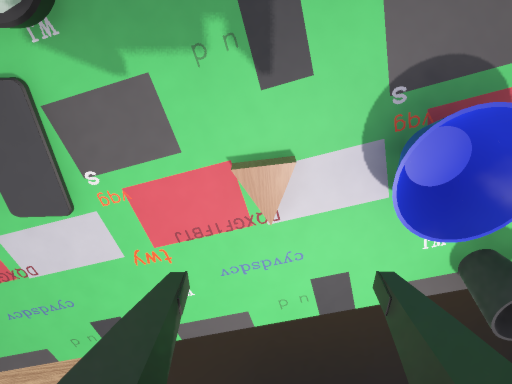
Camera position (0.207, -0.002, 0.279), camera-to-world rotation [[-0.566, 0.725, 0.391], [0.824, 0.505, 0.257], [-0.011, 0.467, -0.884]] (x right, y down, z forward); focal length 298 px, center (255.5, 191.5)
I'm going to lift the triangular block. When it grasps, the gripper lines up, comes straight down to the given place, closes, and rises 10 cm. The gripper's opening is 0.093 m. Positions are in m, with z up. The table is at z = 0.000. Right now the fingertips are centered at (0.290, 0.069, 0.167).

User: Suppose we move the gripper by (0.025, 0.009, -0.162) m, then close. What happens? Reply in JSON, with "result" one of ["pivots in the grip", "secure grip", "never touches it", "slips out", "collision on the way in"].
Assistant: {"result": "secure grip"}

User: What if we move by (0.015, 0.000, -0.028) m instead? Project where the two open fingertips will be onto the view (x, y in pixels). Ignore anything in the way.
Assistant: (186, 260) and (340, 260)

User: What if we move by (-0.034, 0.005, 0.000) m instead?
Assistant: (233, 239) and (435, 238)
